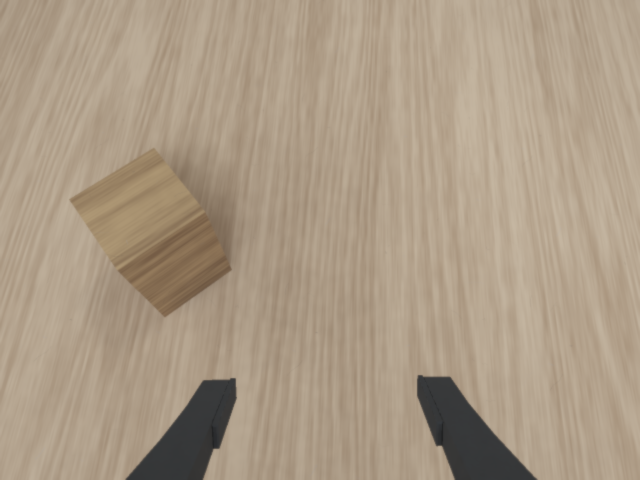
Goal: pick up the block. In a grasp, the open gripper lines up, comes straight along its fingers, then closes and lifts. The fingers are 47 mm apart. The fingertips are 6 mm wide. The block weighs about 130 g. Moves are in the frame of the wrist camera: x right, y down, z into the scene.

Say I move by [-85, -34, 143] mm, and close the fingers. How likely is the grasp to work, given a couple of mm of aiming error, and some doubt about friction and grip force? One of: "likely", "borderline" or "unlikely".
unlikely

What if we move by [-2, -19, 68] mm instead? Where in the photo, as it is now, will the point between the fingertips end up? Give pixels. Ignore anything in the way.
[318, 288]

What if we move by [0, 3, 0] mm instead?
[326, 399]

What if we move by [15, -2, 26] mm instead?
[375, 356]

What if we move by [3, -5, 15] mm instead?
[334, 355]
